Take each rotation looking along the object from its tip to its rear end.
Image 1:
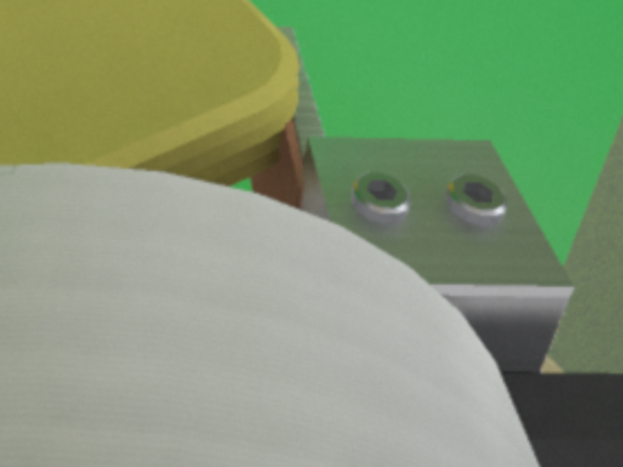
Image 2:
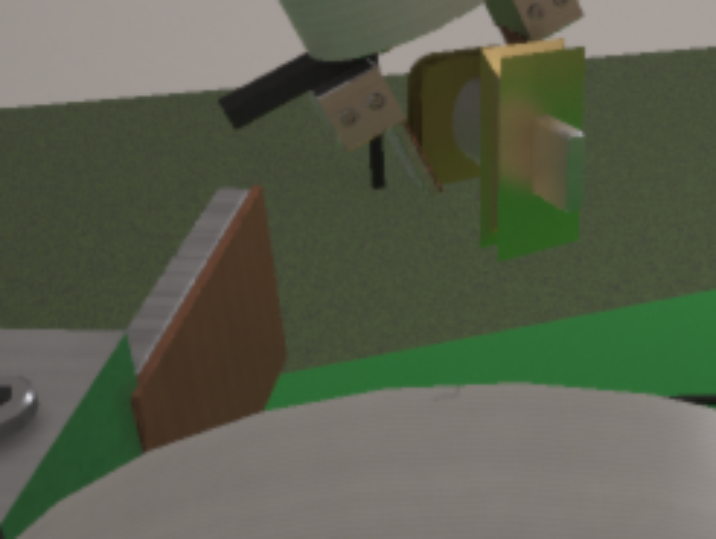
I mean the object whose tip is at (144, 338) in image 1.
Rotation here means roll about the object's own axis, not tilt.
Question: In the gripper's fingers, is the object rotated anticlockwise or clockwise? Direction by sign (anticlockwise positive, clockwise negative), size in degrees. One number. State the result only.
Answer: -25
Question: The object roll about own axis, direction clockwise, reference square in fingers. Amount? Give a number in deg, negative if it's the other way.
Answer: 25
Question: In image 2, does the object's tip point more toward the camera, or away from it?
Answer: Toward
